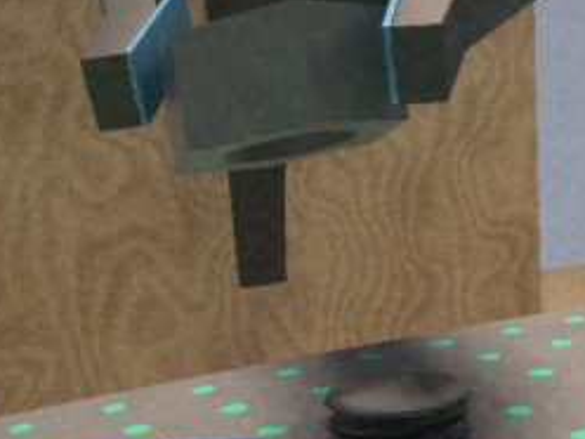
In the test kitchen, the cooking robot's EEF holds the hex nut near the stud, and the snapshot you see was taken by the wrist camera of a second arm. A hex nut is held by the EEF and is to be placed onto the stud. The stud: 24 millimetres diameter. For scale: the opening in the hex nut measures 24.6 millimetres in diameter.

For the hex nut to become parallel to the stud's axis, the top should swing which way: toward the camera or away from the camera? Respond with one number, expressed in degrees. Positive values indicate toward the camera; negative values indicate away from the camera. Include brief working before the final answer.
If it were straight, the hex nut would be seen about 89° from end-on
It's seen about 98° from end-on
Its top leans 98 - 89 = 9° away from the camera, so its lower end points toward the camera
Answer: 9
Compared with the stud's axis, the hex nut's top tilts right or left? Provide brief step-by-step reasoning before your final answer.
Lower end at [288, 147]
20 mm back along its center line: [271, 38]
If it were straight, that would be at [283, 34]
The difference has a component of 13.0 px left
At about 5.67 px/mm, that's 13.0 / 5.67 = 2.3 mm
Its top leans asin(2.3 / 20) = 7° that way, so its lower end points right
Answer: Left
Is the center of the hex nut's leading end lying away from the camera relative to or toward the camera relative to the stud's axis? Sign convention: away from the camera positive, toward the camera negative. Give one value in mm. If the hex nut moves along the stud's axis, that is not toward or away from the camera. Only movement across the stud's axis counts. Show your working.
Lower end at [288, 147], stud at [397, 387]
Gap along the axis ≈ 38.1 mm
Pushed straight on, it lands at [302, 359]
Its miss has a component of 36.6 px away from the camera
Scale that way ≈ 1.36 px/mm
Offset = 36.6 / 1.36 = 26.9 mm
Answer: 26.9
